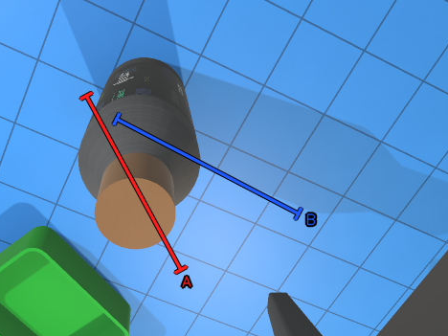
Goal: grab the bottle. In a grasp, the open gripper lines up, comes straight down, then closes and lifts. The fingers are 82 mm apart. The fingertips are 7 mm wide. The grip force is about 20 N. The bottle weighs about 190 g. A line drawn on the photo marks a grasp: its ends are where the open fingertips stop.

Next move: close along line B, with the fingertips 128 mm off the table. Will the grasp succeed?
No
